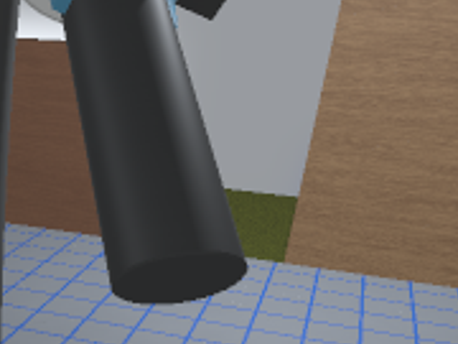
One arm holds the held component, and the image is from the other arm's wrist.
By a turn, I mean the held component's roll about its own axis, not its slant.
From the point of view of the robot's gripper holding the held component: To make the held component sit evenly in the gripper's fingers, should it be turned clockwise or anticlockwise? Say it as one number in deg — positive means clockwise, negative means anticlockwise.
-29

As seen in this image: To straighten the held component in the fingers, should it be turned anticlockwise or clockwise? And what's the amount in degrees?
Clockwise, 29°

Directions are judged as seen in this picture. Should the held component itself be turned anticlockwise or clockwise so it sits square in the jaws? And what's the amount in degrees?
Clockwise, 29°

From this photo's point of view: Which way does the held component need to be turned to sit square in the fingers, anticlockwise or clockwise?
Clockwise
